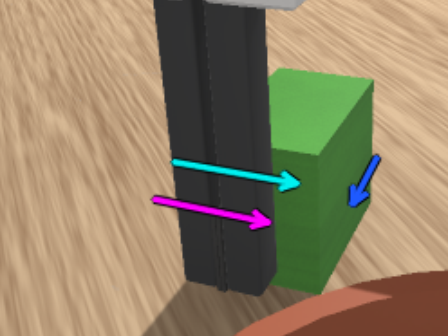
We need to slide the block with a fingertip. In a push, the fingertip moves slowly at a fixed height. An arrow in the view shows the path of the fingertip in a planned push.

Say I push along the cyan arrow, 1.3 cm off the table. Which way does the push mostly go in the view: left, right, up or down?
right

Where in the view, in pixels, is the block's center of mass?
[298, 173]

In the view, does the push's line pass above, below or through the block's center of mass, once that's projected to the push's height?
Above it

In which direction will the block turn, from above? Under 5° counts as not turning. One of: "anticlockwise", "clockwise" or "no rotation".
clockwise
